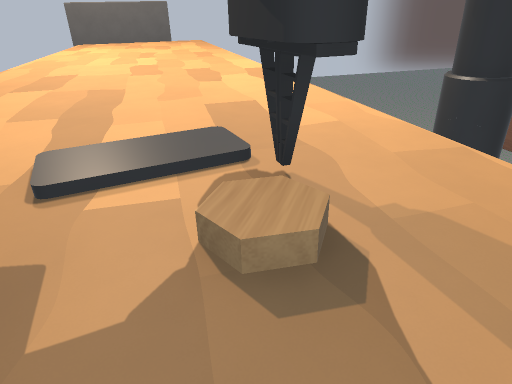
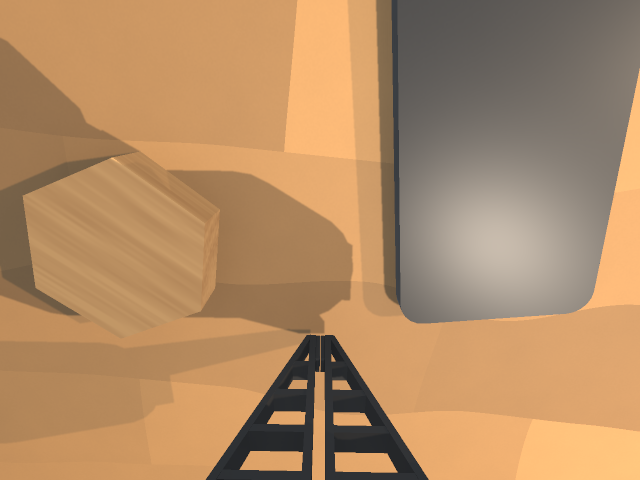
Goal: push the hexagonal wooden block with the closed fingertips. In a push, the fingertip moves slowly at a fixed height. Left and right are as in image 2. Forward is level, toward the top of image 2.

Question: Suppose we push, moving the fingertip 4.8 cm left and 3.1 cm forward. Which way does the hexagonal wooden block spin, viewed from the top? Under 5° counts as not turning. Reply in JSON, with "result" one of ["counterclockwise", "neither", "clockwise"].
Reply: {"result": "neither"}

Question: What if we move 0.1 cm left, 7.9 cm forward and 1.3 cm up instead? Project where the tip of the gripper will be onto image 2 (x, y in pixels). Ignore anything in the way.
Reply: (316, 128)

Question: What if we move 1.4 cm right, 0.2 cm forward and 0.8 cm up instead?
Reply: (358, 349)

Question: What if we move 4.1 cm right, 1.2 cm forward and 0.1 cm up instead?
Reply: (428, 316)
